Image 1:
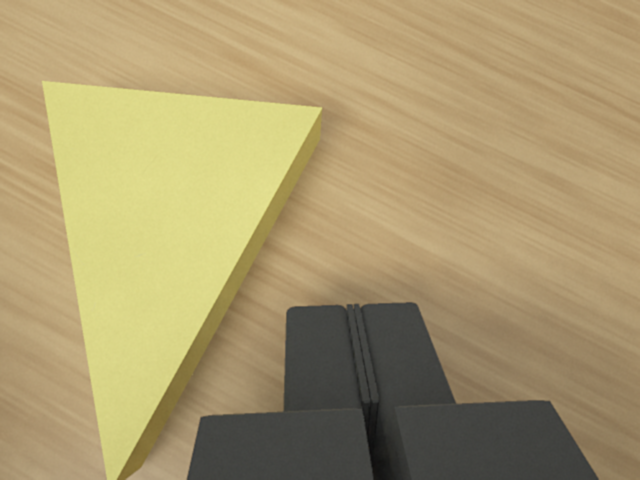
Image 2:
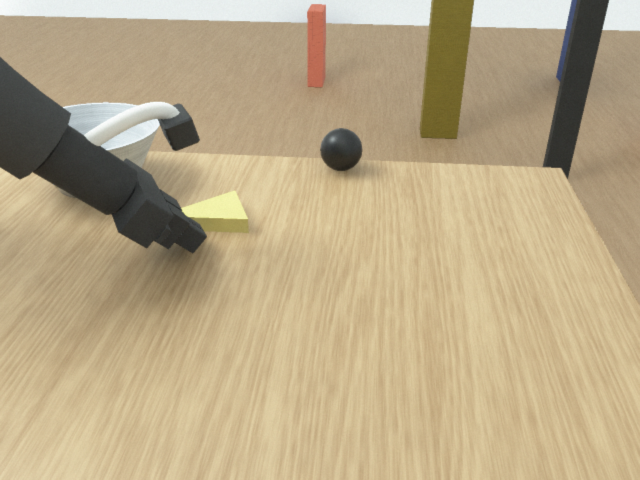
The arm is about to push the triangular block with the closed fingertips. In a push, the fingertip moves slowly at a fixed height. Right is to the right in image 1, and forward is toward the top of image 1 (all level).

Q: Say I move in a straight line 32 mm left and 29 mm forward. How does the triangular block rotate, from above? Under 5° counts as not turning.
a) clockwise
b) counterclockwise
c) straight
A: b
